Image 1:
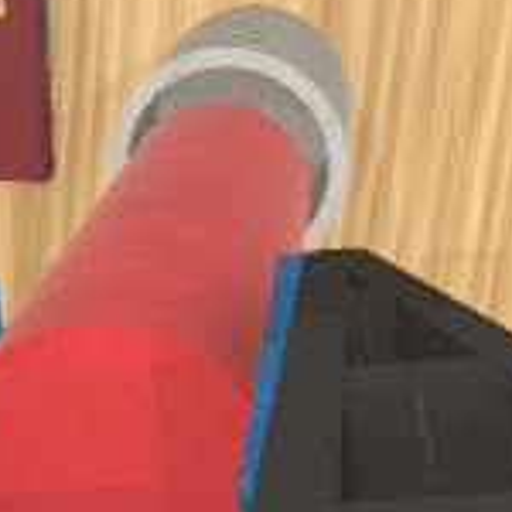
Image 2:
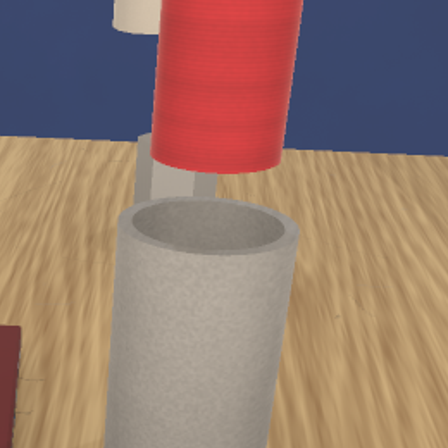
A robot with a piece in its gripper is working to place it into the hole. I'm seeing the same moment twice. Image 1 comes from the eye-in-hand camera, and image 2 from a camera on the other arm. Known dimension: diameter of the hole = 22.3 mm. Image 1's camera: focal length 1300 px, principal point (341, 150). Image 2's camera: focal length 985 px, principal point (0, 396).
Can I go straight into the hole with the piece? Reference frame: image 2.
Yes. It's lined up and straight, so slide it straight in.
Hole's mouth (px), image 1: (228, 166)
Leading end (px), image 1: (219, 189)
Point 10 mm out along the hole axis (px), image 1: (219, 189)
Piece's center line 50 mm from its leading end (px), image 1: (144, 380)
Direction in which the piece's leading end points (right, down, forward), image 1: [0.01, -0.22, 0.98]
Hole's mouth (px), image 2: (207, 223)
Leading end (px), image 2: (214, 155)
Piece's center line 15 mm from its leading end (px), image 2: (226, 45)
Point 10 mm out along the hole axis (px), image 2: (214, 156)
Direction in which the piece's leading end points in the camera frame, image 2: [0.00, 0.88, 0.48]
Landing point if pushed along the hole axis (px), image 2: (207, 223)
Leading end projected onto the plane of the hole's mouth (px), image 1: (228, 166)
